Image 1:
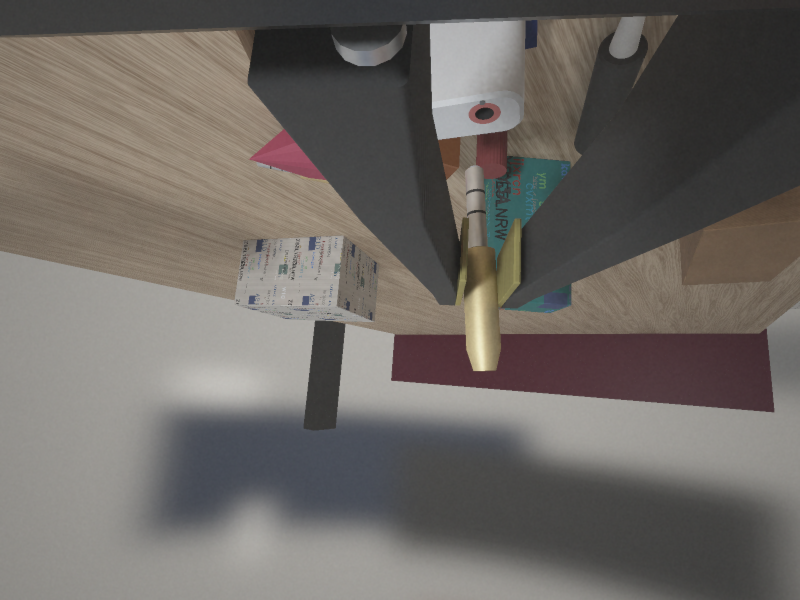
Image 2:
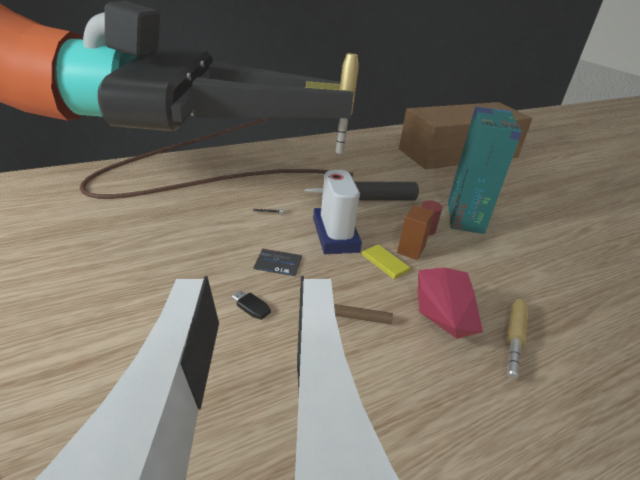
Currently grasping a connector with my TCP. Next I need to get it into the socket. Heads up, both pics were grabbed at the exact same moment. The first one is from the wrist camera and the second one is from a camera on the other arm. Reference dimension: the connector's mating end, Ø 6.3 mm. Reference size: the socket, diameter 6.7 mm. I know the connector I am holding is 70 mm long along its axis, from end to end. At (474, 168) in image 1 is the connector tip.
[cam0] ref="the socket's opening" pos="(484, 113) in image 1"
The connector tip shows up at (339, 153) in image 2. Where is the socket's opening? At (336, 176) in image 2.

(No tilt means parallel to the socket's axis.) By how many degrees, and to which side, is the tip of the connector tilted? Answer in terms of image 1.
5° to the left
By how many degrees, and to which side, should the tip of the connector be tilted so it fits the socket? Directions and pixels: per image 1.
5° to the right
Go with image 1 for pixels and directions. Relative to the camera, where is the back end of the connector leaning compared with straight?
Away from the camera
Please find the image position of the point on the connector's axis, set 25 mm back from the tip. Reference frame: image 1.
(477, 237)
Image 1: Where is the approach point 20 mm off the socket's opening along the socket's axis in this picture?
(482, 165)
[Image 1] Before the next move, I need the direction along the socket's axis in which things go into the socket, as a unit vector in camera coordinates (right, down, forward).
[0.07, -0.98, 0.17]
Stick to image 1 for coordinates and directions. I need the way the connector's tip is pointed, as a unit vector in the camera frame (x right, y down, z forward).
[-0.02, -0.99, 0.16]
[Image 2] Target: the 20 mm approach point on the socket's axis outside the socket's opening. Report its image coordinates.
(339, 153)
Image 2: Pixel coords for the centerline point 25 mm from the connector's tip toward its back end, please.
(343, 120)
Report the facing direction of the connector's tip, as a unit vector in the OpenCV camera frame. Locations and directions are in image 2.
[-0.10, 0.86, 0.50]
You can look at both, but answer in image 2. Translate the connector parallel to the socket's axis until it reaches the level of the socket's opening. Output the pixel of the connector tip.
(336, 178)
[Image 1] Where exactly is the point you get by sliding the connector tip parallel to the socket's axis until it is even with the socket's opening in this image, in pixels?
(476, 113)
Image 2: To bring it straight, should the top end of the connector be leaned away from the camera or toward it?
Lean it 5 degrees toward the camera.
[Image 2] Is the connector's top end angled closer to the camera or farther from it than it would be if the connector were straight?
It's angled farther from the camera.
